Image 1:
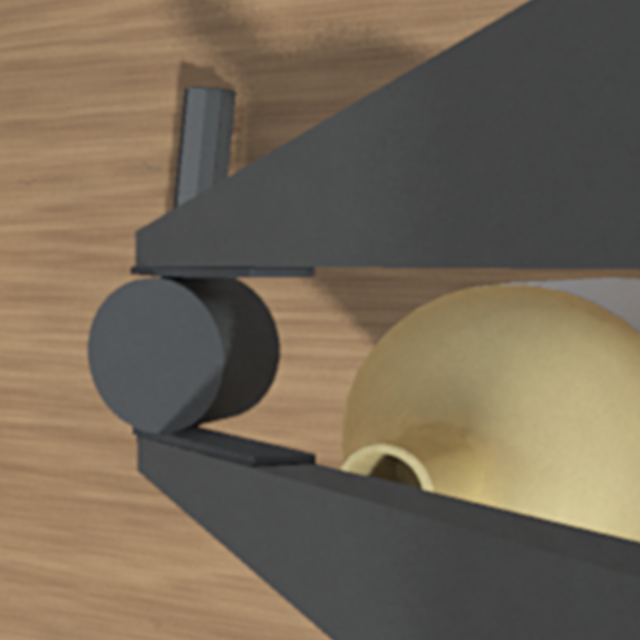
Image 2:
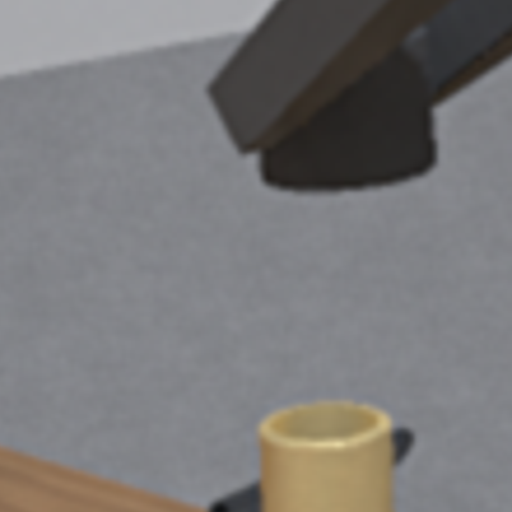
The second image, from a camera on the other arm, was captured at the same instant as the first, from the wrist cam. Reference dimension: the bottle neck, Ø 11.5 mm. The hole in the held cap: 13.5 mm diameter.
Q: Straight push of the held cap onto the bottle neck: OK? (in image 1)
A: Not yet. Tilt the held cap's back end 3 deg closer to the camera, pivoting on its leading end. Shift the held cap 20.5 mm down in the image and 7.6 mm closer to the camera. Then push it straight on.
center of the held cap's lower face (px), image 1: [213, 345]
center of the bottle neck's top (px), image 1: [382, 492]
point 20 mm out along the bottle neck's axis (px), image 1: [314, 516]
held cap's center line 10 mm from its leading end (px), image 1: [167, 353]
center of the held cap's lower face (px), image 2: [349, 172]
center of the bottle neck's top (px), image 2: [325, 423]
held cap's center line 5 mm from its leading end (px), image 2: [344, 120]
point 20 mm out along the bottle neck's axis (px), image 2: [315, 201]
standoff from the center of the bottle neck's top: 17.5 mm
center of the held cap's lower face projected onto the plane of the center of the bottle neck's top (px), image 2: [356, 348]
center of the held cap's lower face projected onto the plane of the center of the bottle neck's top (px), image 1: [278, 338]
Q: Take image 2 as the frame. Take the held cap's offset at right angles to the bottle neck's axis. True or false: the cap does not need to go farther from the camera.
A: True
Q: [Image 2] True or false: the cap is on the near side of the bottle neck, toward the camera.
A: False
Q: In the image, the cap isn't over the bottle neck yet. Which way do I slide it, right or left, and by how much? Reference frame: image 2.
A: Left, 3.2 mm
